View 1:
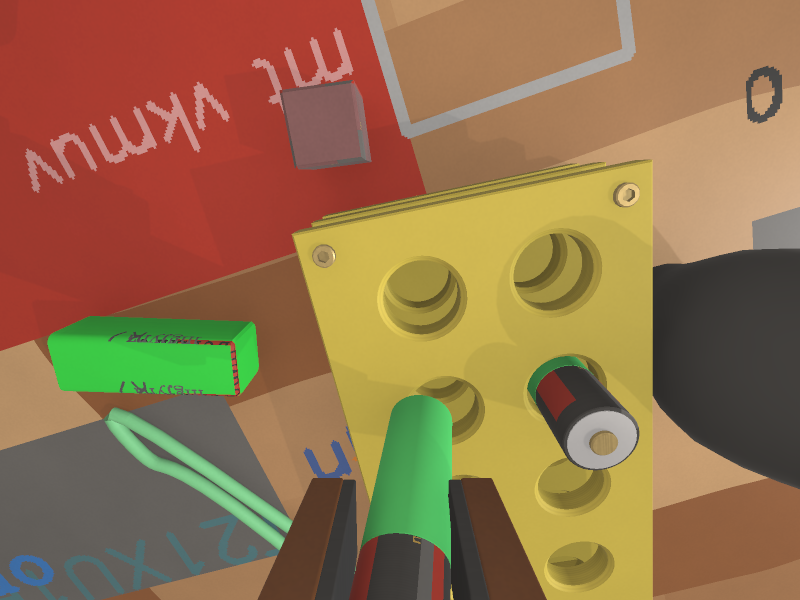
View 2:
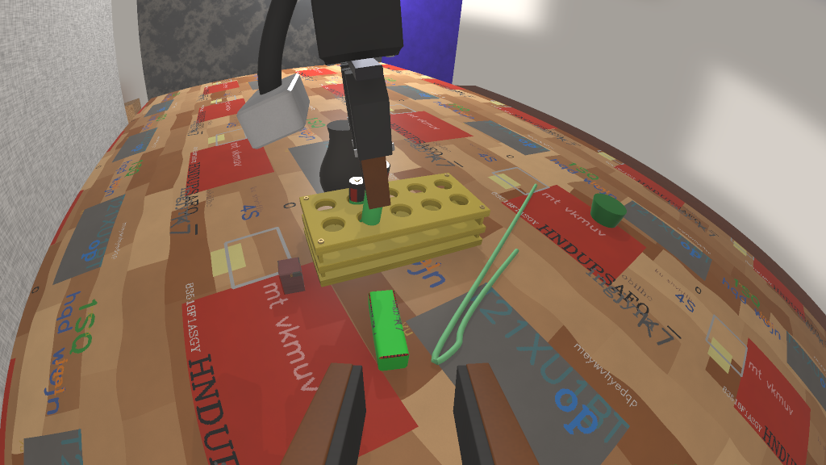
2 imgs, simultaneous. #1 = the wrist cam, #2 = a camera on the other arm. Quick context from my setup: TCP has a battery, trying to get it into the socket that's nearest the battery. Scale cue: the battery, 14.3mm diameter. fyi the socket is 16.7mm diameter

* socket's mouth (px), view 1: (444, 412)
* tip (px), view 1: (421, 419)
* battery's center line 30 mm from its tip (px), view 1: (406, 542)
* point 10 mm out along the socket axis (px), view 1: (448, 439)
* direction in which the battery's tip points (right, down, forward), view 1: [0.12, -0.40, 0.91]
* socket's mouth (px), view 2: (368, 216)
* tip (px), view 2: (370, 219)
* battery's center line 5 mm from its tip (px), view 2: (371, 214)
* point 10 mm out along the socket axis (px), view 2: (368, 205)
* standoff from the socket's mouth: 1.1 mm
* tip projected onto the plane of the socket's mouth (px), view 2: (370, 220)
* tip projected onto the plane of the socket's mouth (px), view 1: (421, 416)

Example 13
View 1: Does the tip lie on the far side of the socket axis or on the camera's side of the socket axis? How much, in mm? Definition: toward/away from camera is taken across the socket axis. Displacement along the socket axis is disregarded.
far side, 0.4 mm

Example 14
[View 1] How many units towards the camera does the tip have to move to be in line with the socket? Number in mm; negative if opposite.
+0.4

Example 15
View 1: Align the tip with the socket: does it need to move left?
no

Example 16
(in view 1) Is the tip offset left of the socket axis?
yes

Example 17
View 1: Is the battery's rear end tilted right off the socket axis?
no

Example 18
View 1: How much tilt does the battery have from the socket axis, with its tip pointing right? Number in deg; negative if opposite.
+8

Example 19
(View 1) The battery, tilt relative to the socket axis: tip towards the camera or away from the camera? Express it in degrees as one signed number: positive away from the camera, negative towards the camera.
-4

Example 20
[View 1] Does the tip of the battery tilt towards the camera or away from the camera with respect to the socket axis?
towards

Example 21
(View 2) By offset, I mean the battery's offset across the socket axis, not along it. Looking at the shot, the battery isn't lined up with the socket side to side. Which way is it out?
Right

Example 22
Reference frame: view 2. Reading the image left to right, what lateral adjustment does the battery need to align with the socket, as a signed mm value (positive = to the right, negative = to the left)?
-1.9 mm
